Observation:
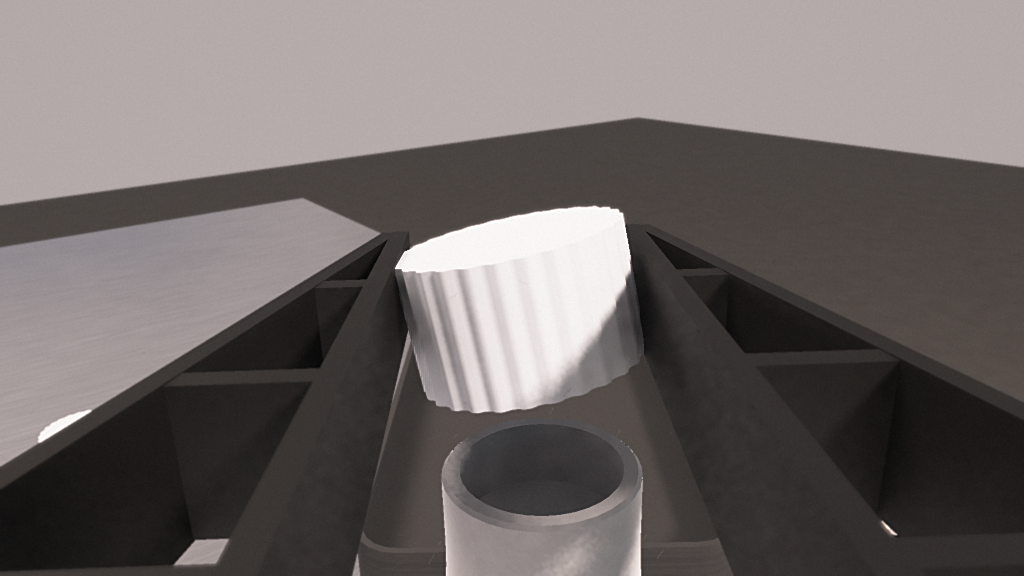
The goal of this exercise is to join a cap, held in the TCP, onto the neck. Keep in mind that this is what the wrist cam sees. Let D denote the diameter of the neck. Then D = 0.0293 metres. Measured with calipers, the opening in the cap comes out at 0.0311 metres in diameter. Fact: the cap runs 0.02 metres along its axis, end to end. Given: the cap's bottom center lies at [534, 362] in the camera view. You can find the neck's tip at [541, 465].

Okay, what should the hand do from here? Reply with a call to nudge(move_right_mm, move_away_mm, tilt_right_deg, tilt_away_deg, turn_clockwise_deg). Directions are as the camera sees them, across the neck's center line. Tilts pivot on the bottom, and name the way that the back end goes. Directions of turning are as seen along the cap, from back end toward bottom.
nudge(0.9, -11.5, 11, -5, 0)
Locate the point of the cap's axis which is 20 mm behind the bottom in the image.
[506, 238]
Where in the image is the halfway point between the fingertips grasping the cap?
[517, 264]
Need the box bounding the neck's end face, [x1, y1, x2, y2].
[445, 418, 638, 525]
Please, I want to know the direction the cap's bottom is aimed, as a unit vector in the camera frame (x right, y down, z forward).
[0.21, 0.95, 0.24]
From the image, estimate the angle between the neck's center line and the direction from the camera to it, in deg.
57.2°
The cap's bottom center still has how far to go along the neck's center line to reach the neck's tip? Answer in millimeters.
11 mm
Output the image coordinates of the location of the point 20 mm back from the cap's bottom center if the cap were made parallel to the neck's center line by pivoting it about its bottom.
[531, 238]
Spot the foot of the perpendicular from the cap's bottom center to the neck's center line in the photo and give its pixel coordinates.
[540, 397]
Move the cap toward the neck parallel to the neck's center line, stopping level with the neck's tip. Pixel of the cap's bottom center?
[535, 425]
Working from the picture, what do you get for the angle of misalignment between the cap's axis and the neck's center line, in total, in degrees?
12.0°
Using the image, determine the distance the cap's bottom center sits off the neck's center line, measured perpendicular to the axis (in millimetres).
11 mm
